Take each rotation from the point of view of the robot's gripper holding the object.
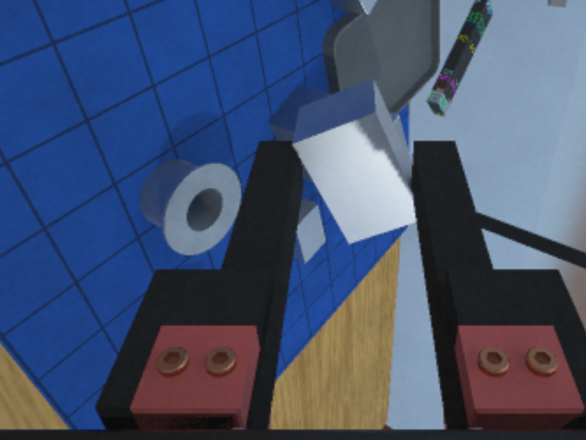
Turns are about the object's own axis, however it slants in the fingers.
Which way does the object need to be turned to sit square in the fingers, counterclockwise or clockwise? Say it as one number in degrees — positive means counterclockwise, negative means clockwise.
-23.1
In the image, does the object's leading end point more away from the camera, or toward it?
away
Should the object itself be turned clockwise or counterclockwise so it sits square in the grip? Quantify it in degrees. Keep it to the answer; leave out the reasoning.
23.1° clockwise
